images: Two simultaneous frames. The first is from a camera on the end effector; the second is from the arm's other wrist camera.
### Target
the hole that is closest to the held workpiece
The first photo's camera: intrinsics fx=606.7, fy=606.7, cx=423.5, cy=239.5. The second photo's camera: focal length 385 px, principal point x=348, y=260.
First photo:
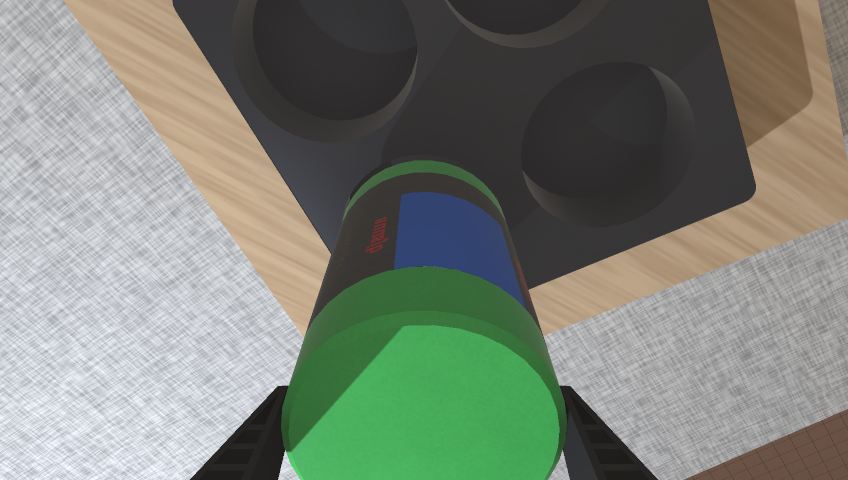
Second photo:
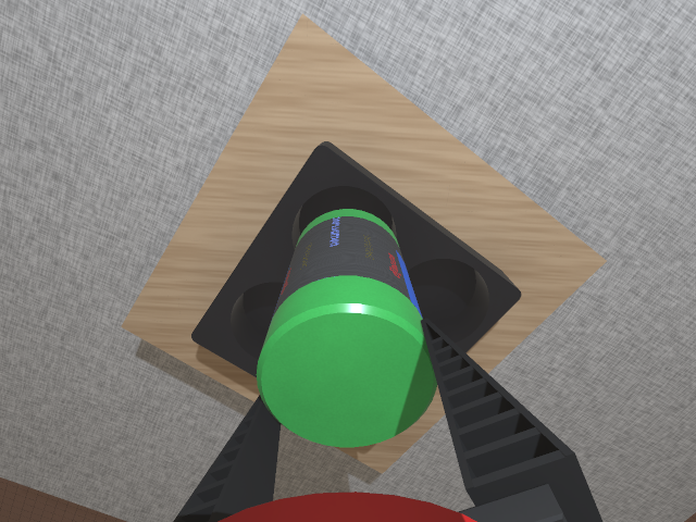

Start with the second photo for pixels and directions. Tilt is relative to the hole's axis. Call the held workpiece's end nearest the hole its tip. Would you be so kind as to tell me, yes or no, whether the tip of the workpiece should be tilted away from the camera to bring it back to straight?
Yes
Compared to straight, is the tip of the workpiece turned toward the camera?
Yes
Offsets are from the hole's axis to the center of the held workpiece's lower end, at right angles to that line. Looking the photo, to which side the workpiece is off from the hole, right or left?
Right
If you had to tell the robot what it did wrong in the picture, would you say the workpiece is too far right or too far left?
I'd say it's too far right.
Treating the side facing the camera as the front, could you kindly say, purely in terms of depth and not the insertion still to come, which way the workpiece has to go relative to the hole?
Toward the front
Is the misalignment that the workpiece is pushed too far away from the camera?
Yes
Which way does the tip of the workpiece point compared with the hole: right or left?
Left
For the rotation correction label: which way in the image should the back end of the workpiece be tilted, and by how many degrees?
Left, 2°
